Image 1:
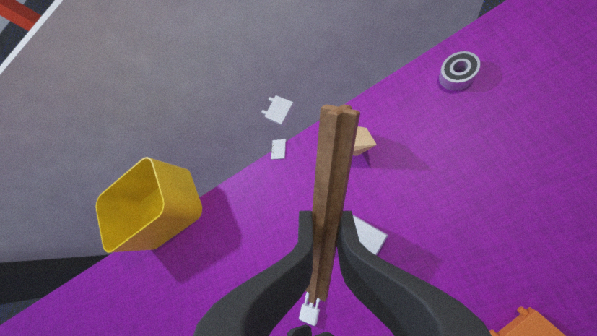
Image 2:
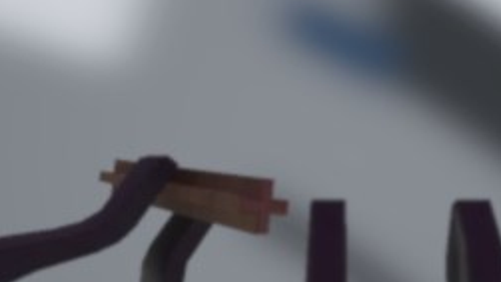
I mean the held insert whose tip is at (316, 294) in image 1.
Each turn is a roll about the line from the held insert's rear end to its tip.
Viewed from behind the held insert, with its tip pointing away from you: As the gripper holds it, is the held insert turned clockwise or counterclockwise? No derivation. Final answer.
Clockwise

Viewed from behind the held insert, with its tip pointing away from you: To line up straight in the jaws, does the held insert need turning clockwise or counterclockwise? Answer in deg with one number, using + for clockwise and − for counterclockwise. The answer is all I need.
-31
